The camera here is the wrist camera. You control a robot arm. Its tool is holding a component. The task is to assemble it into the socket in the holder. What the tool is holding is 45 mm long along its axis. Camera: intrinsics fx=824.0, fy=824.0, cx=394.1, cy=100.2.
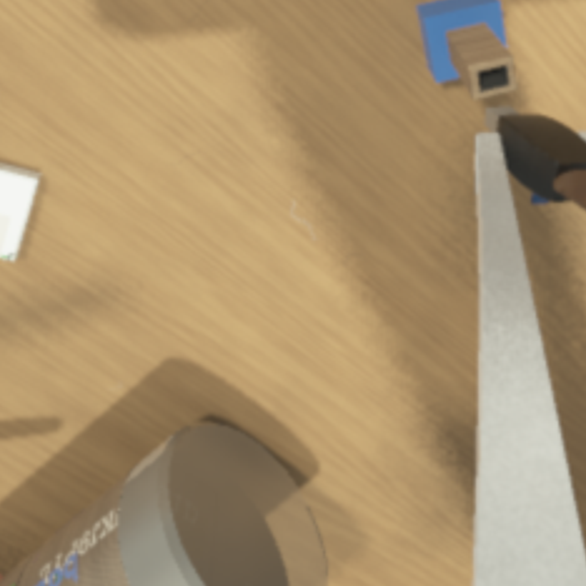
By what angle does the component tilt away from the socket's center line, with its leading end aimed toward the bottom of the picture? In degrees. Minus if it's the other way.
+1

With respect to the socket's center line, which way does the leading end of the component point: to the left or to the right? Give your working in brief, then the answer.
Leading end at (496, 115)
30 mm back along its center line: (571, 176)
If it were straight, that would be at (541, 182)
The difference has a component of 31.0 px to the right
At about 5.52 px/mm, that's 31.0 / 5.52 = 5.6 mm
Its rear end leans asin(5.6 / 30) = 11° that way, so its leading end points to the left
Answer: Left

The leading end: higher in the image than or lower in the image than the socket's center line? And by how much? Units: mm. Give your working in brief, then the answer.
Leading end at (496, 115), socket at (493, 78)
Gap along the axis ≈ 11.5 mm
Pushed straight in, it lands at (483, 94)
Its miss has a component of 15.5 px toward the bottom of the picture
Scale that way ≈ 4.24 px/mm
Offset = 15.5 / 4.24 = 3.7 mm
Answer: 3.7 mm lower

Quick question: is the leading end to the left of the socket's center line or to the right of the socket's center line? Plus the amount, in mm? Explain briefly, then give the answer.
Leading end at (496, 115), socket at (493, 78)
Gap along the axis ≈ 11.5 mm
Pushed straight in, it lands at (483, 94)
Its miss has a component of 9.4 px to the left
Scale that way ≈ 4.44 px/mm
Offset = 9.4 / 4.44 = 2.1 mm
Answer: 2.1 mm left

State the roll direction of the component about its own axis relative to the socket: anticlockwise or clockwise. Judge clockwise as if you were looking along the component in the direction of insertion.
Clockwise
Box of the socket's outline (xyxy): [478, 65, 508, 91]
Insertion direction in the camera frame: [-0.14, -0.38, 0.92]
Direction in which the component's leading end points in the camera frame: [-0.33, -0.35, 0.88]
